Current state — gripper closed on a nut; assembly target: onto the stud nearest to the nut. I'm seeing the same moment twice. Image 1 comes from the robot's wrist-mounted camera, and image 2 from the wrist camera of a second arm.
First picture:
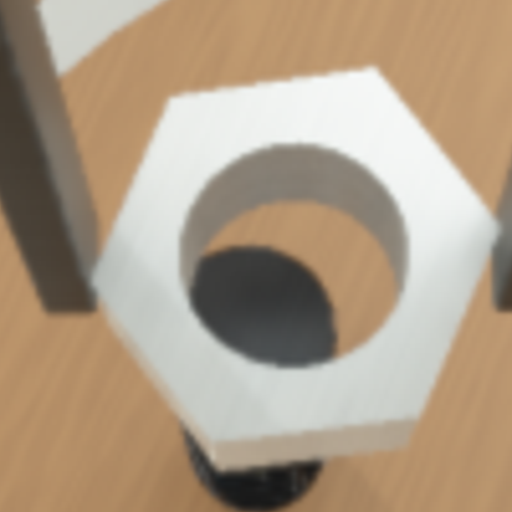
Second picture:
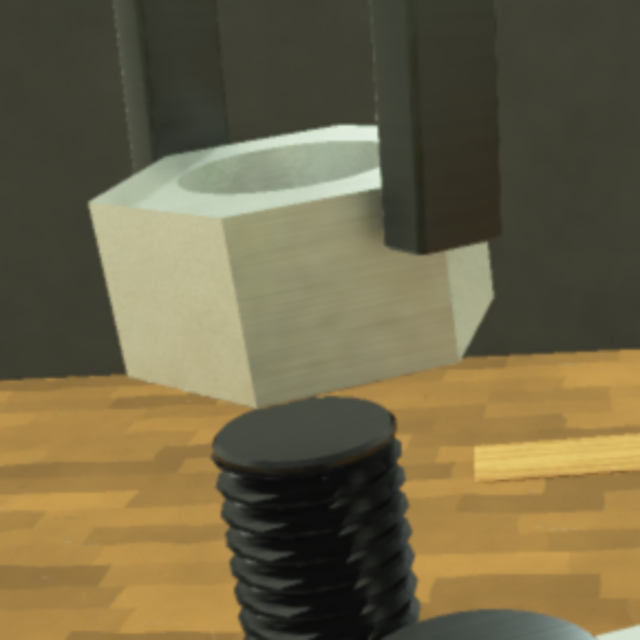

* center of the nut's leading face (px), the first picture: (292, 302)
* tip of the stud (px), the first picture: (246, 329)
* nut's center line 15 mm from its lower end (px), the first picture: (293, 268)
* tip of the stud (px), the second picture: (303, 427)
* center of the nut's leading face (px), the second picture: (317, 337)
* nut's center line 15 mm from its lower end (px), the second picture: (296, 212)
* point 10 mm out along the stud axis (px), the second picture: (293, 350)
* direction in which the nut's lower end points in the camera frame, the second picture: [0.12, 0.91, 0.40]
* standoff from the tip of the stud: 12.8 mm
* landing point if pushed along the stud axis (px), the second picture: (330, 437)
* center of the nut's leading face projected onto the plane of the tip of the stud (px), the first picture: (292, 331)

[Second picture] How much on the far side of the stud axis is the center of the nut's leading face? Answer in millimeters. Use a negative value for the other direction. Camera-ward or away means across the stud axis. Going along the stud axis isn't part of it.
-5.0

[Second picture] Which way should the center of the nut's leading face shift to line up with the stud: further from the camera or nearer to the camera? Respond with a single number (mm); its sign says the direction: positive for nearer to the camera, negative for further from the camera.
-5.0

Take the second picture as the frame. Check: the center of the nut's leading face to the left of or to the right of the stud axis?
right

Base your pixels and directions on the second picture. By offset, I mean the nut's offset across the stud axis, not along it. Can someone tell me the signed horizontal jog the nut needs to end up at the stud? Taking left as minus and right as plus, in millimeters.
-3.1 mm

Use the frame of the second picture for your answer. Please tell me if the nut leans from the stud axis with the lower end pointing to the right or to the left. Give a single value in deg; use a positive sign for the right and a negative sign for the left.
2

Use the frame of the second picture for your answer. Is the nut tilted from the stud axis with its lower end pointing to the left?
no

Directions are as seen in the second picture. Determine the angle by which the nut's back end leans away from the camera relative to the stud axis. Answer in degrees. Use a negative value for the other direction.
-1

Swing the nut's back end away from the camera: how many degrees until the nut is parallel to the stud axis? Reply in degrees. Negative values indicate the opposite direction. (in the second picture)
1
